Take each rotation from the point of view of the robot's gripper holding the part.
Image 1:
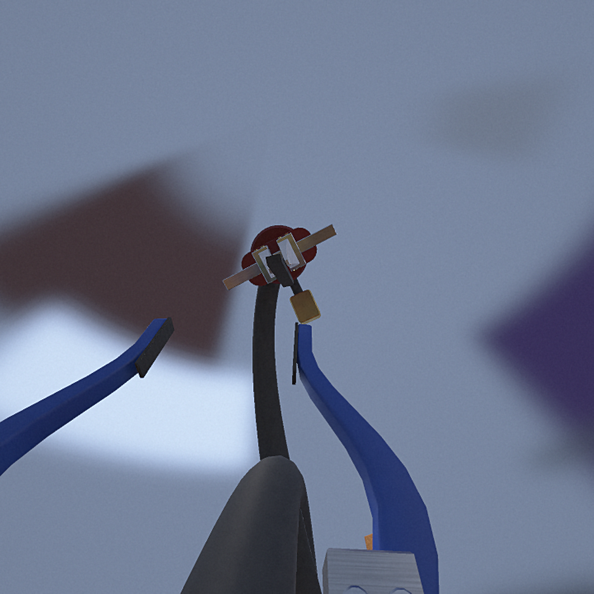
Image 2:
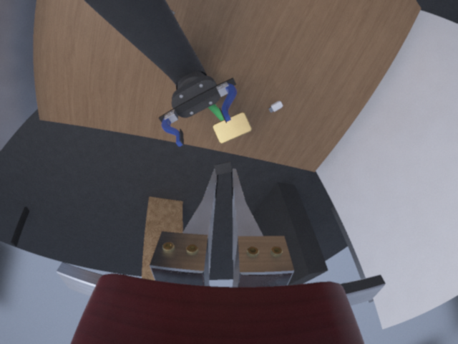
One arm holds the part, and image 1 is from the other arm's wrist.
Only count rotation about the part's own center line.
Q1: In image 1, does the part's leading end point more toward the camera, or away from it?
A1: Toward
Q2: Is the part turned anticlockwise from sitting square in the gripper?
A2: Yes
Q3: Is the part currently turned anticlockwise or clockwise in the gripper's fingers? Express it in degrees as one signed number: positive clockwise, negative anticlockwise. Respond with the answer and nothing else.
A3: -14
